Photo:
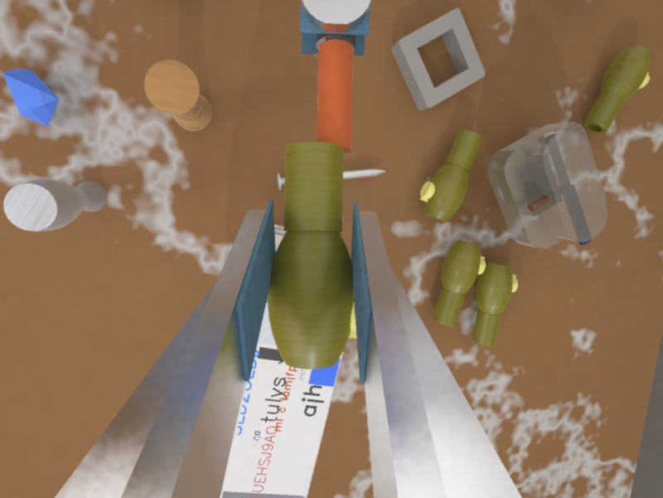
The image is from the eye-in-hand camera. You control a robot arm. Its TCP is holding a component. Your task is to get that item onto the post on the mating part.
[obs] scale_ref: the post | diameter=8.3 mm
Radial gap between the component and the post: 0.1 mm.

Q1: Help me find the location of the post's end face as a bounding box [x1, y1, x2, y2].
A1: [316, 146, 351, 154]
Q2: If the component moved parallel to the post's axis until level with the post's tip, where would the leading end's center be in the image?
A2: (314, 147)
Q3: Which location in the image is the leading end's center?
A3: (314, 148)
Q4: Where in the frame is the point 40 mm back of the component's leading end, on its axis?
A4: (311, 320)
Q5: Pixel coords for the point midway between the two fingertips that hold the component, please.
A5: (313, 230)
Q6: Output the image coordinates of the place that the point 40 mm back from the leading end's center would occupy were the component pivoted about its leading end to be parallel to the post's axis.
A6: (311, 320)
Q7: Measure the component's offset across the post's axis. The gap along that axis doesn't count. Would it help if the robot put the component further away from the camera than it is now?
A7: Yes
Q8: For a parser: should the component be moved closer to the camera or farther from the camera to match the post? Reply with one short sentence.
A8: It should be moved farther from the camera.
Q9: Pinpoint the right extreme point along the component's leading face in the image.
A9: (343, 148)
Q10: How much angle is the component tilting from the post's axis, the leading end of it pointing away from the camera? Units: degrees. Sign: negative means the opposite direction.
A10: 0
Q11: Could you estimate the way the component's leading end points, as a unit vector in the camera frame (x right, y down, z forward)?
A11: [0.02, -1.00, -0.01]
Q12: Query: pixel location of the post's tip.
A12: (334, 150)
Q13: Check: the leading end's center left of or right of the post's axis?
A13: Left
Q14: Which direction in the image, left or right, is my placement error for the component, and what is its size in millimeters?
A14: Left, 4.6 mm
